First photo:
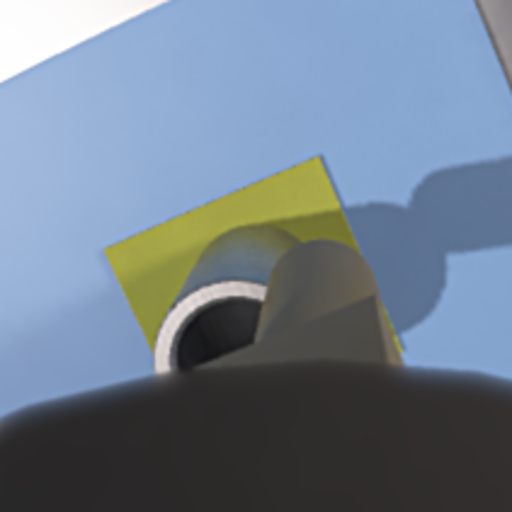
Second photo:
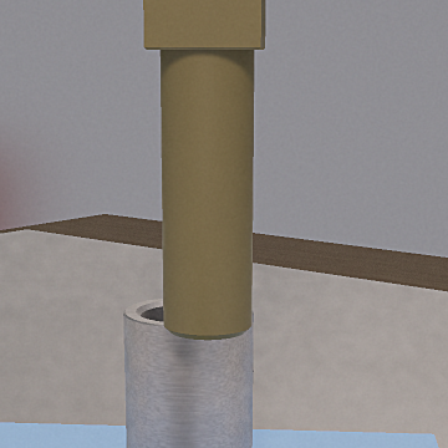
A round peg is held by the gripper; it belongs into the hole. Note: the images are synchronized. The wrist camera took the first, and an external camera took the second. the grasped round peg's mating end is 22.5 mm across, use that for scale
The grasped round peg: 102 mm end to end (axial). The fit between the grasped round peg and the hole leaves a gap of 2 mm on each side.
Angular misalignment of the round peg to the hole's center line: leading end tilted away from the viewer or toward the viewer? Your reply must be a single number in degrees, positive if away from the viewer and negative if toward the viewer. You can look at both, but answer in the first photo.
0

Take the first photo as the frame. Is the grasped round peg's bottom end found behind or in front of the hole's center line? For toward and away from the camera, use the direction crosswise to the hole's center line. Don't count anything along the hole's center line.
in front

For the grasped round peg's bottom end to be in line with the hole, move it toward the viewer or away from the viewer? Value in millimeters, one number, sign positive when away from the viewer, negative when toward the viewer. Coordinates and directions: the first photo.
18

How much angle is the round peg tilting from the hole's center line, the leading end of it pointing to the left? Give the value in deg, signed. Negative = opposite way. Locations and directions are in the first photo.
0
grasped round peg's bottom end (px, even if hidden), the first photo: (322, 291)
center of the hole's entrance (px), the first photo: (237, 363)
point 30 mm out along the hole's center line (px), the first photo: (224, 415)
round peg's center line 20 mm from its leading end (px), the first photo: (322, 318)
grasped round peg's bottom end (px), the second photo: (207, 330)
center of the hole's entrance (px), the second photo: (188, 310)
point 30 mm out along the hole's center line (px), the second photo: (188, 201)
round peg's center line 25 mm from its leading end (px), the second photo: (207, 233)
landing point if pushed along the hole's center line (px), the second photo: (207, 331)
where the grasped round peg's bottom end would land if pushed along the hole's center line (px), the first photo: (322, 291)

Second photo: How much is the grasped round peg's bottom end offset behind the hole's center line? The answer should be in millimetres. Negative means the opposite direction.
-23

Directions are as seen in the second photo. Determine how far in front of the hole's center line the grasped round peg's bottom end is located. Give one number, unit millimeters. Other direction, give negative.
23
